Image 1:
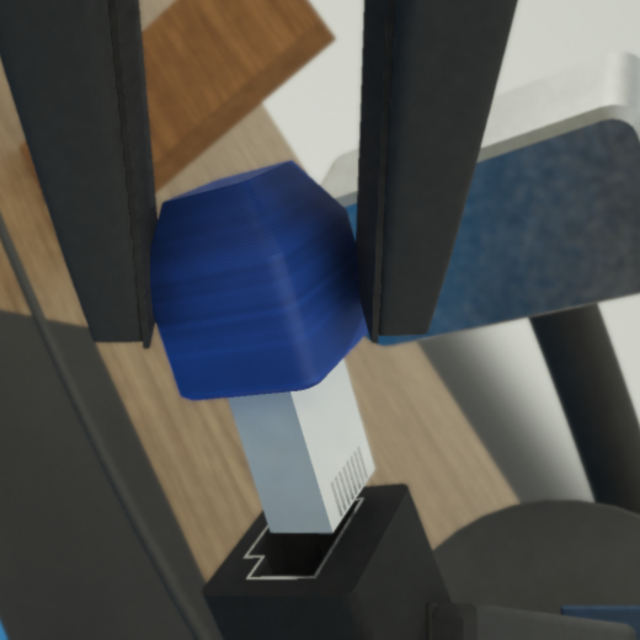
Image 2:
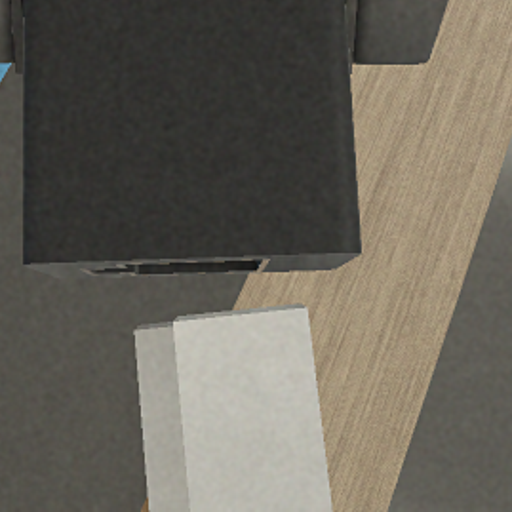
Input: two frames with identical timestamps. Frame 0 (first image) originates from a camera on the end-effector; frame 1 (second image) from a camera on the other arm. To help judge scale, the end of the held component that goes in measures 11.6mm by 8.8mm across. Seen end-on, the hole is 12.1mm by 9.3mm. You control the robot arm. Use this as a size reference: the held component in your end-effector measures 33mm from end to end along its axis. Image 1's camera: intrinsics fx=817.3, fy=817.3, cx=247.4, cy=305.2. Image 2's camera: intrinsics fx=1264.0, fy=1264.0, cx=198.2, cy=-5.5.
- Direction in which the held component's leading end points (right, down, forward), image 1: [0.29, 0.93, 0.21]
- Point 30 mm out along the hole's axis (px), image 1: (191, 259)
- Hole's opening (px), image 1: (307, 537)
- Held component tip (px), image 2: (240, 317)

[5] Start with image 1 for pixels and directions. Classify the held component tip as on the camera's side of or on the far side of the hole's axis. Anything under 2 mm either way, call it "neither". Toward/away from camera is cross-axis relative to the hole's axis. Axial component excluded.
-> neither

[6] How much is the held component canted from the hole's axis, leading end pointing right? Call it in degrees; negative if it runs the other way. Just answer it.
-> -5

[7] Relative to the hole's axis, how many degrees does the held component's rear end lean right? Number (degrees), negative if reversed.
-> 5
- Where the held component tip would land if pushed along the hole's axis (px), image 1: (335, 525)
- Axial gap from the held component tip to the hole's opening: 2.8 mm
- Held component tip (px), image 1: (325, 501)
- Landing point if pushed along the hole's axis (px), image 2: (238, 264)
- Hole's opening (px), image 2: (195, 267)
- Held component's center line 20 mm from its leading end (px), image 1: (268, 312)
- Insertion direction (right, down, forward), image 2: [-0.03, -0.96, 0.26]

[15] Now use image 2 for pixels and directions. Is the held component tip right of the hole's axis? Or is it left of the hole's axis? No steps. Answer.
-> Right

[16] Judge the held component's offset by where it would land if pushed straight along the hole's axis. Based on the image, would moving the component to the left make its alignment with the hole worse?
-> No
